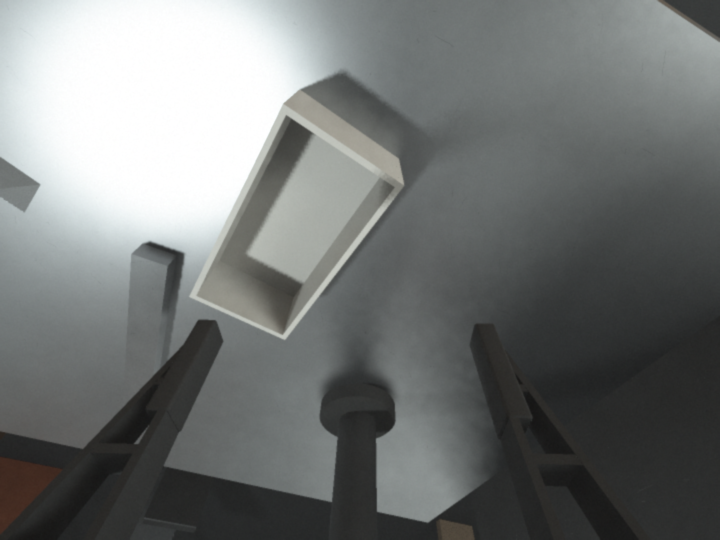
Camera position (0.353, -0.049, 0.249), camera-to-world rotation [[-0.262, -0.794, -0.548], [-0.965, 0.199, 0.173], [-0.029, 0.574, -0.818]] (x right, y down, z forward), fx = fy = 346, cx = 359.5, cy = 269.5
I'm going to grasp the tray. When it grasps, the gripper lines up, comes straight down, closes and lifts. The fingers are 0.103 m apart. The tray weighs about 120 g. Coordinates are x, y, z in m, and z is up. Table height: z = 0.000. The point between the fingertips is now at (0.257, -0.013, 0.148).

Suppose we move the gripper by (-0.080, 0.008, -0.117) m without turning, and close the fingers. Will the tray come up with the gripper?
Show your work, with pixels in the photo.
Open fingertips: (309, 298) and (435, 299)
Their height above the table: 0.031 m
Way in: a finger hits the tray at (303, 308).
Answer: No.

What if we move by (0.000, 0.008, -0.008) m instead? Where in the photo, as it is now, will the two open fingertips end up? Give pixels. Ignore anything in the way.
(211, 320) and (448, 323)
